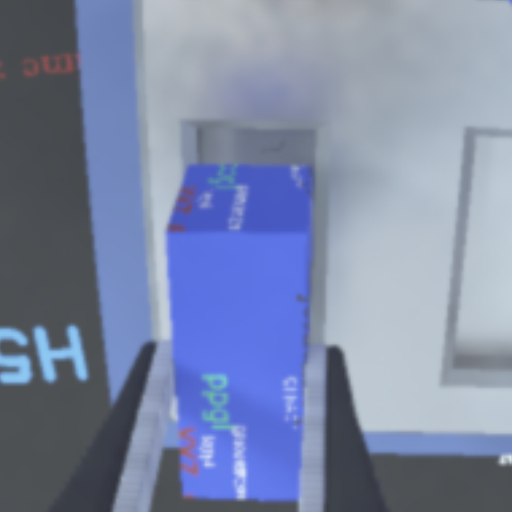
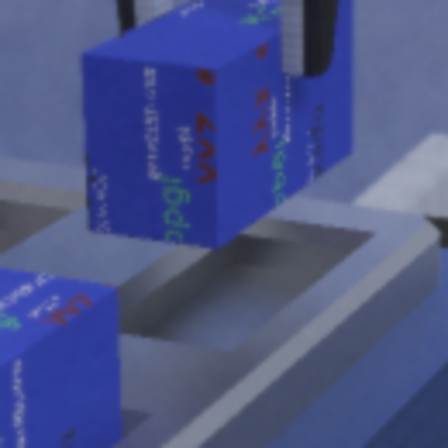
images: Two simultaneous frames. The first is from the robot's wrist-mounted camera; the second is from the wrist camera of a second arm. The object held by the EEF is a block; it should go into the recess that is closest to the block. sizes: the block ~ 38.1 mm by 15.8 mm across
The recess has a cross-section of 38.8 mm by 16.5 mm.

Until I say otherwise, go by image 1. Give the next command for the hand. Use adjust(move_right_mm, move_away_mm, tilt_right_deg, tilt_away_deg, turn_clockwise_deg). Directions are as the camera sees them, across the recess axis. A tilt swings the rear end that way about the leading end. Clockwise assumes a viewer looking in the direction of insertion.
adjust(-0.1, 0.0, 0, 0, 0)
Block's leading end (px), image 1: [251, 294]
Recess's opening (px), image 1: [256, 259]
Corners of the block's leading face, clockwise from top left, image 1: [188, 163], [312, 165], [307, 410], [200, 407]
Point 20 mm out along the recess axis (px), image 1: [245, 331]
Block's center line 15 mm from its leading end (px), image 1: [243, 354]
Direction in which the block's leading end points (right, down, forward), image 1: [-0.01, -0.58, 0.82]
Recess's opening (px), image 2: [229, 275]
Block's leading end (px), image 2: [227, 190]
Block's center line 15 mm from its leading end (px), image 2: [225, 65]
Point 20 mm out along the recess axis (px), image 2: [227, 112]
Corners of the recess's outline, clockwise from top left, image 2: [87, 320], [235, 218], [356, 235], [221, 342]
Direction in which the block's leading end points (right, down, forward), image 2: [-0.01, 0.94, 0.33]
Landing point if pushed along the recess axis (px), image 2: [228, 275]
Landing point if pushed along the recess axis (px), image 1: [257, 259]
